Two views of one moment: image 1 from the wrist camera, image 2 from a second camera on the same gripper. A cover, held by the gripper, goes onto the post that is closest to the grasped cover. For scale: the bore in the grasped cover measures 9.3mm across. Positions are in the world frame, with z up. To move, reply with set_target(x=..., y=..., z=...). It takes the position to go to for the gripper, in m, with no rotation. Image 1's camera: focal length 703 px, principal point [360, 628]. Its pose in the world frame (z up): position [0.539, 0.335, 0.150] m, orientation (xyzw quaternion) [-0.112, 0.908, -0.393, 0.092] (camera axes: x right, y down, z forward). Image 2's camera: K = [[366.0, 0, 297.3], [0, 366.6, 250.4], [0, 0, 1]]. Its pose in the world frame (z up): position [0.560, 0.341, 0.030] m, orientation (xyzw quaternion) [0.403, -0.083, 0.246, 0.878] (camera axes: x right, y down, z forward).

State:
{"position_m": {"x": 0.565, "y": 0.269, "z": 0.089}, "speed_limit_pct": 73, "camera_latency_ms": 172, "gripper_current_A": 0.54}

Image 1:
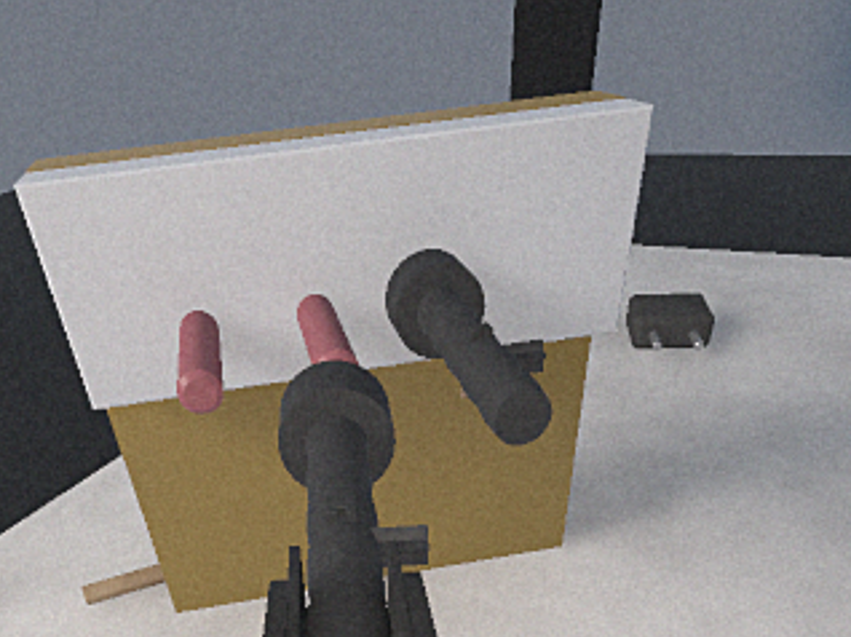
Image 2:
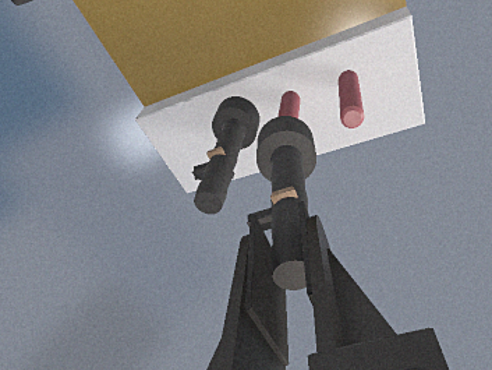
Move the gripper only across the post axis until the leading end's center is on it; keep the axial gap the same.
set_target(x=0.563, y=0.268, z=0.092)

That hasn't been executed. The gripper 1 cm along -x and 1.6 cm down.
set_target(x=0.555, y=0.269, z=0.073)
